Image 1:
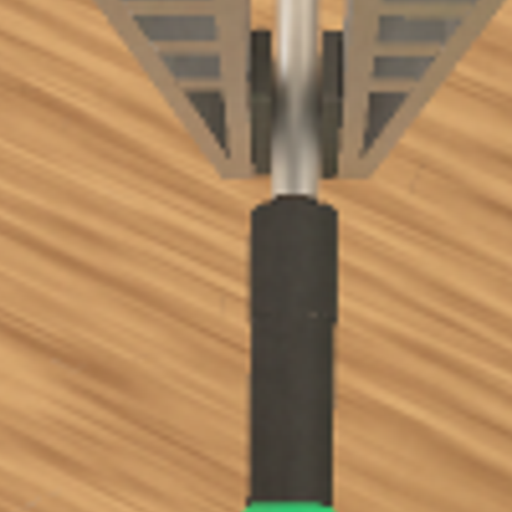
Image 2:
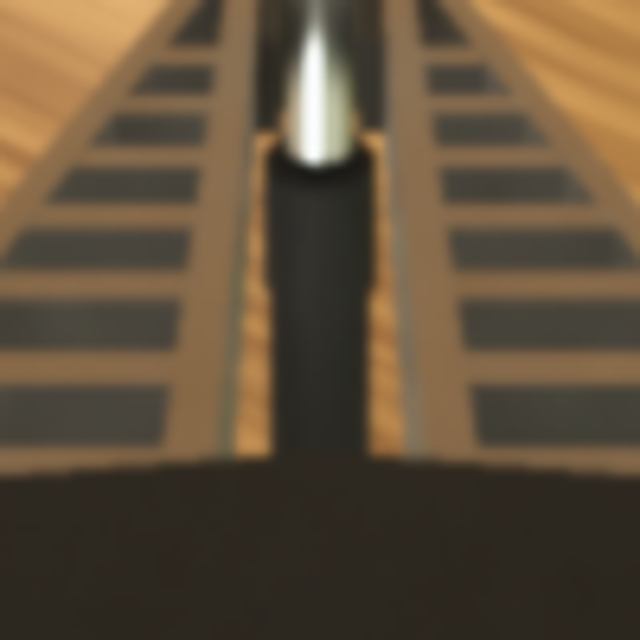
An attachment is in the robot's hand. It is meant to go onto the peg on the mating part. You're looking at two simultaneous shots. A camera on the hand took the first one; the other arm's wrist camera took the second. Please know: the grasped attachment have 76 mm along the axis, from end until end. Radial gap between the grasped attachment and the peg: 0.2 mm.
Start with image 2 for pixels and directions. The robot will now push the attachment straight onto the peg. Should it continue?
Yes. It's lined up and straight, so slide it straight on.
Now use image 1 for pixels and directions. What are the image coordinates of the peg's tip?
[294, 201]
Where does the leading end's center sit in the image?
[294, 211]
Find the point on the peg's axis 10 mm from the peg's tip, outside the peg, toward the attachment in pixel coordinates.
[293, 291]
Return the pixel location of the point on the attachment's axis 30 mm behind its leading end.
[290, 488]
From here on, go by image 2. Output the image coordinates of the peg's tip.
[319, 143]
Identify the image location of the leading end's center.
[319, 156]
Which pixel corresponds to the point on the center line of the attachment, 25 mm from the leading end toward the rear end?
[319, 404]
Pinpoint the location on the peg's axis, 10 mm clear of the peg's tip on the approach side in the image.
[319, 247]
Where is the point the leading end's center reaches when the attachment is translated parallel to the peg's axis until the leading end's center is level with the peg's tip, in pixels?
[319, 143]
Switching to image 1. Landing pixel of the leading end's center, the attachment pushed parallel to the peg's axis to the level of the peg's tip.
[294, 201]
